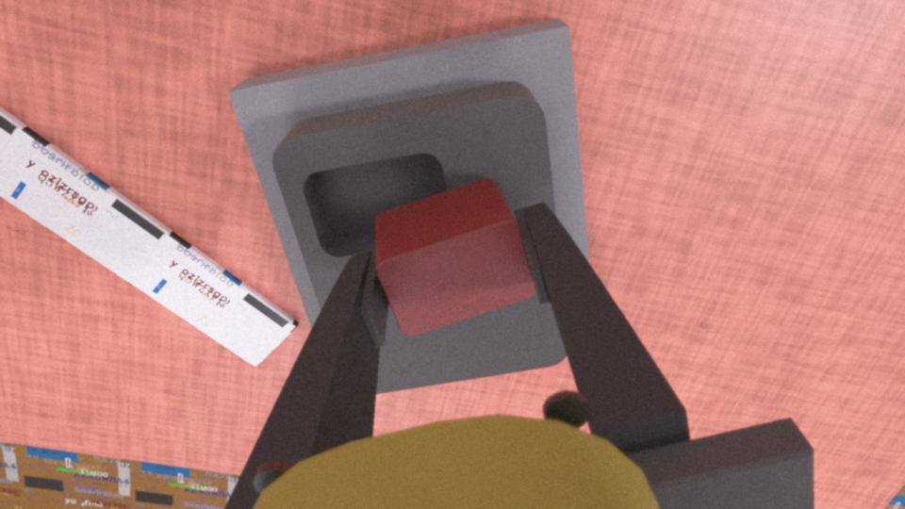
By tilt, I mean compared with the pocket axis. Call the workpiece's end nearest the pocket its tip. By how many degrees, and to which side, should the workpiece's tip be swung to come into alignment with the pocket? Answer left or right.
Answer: 5.6 degrees, right

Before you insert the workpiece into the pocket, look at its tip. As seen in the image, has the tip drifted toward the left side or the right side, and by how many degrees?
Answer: The left side, 5.6 degrees

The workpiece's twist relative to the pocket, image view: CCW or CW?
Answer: CCW

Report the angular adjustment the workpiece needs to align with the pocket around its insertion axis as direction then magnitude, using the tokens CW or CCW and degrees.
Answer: CW 6.5

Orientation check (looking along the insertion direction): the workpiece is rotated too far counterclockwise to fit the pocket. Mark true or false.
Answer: True

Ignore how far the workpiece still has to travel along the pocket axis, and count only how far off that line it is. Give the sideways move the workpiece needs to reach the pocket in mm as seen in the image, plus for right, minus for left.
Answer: -18.0 mm

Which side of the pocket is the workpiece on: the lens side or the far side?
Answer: the far side

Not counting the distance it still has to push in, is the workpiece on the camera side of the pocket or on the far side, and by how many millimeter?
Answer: On the far side, 3.2 mm.

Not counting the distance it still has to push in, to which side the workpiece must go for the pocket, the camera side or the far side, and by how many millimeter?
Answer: To the camera side, 3.2 mm.
